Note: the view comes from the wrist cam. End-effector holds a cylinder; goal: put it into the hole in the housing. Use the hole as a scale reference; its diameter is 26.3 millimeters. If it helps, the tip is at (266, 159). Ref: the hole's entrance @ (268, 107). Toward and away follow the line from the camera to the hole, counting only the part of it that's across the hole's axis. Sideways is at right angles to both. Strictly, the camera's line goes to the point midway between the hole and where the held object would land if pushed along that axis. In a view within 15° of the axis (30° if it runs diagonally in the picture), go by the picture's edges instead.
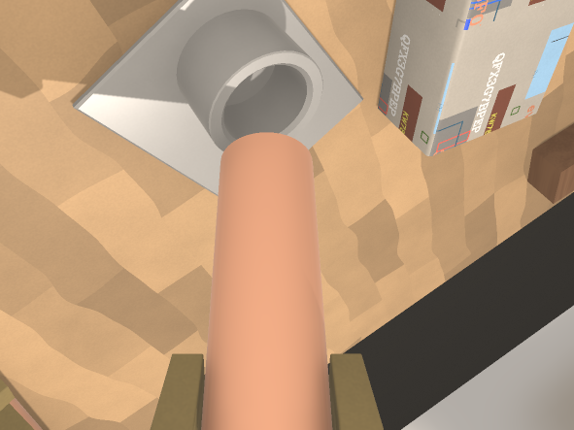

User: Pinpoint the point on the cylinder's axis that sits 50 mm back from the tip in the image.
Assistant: (266, 327)

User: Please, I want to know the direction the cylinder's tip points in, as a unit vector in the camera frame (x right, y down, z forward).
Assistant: [0.00, -0.72, 0.70]

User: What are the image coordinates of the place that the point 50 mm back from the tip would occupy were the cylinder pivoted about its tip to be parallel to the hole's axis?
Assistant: (370, 299)

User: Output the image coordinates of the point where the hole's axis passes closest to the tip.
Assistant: (282, 124)

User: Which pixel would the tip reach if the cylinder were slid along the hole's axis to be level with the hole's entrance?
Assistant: (253, 142)

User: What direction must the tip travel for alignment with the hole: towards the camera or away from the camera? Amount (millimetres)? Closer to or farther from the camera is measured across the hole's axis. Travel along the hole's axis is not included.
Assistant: towards, 7.7 mm

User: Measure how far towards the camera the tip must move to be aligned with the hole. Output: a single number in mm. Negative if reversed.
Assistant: 7.7

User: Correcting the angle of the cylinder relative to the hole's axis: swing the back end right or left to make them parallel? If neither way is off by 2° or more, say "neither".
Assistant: right

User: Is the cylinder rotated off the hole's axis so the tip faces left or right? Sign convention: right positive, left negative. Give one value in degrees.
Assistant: 26

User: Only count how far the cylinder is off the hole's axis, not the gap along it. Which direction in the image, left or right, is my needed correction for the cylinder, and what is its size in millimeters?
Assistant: Right, 9.3 mm

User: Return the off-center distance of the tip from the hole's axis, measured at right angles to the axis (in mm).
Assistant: 12.1 mm
